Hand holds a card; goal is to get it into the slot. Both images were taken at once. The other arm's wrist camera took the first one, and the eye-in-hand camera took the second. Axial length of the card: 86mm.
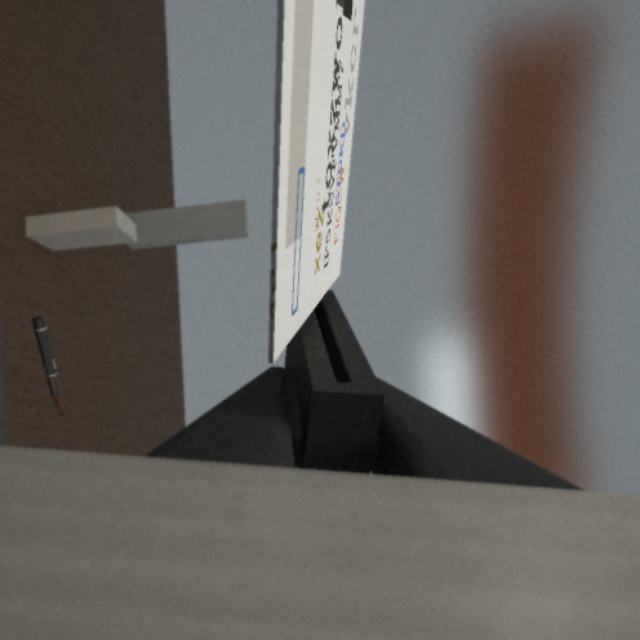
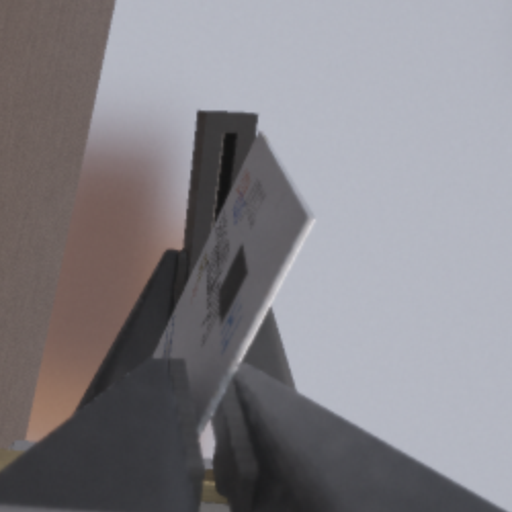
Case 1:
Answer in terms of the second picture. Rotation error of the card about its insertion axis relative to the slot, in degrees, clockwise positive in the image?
+18.3

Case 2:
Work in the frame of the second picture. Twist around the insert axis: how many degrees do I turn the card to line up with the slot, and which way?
18.3°, counterclockwise

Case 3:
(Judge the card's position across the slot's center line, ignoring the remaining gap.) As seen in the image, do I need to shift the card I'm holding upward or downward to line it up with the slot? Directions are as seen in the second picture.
downward

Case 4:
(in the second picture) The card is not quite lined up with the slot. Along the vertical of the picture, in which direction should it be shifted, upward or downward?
Downward

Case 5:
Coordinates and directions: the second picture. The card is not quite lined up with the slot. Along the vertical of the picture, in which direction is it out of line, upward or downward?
Upward

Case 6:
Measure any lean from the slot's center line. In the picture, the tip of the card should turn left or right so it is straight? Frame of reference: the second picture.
left

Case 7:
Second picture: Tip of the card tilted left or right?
Right

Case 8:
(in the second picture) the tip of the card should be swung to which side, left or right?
left

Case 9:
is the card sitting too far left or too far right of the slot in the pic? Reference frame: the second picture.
too far left

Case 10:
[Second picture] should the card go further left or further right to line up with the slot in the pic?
further right

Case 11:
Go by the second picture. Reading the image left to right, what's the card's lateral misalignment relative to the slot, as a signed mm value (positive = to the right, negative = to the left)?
-2.8 mm

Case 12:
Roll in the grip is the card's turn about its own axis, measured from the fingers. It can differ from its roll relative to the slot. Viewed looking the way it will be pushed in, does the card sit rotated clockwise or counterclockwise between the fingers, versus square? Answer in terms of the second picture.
clockwise

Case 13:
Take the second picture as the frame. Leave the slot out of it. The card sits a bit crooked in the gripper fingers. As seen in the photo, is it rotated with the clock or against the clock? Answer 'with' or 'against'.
with

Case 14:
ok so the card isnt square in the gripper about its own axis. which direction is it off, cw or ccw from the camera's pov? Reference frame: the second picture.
cw

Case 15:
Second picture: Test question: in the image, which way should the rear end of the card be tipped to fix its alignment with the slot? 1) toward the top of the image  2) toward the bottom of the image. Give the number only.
1

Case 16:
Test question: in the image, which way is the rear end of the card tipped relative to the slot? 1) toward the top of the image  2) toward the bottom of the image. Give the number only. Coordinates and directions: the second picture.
2
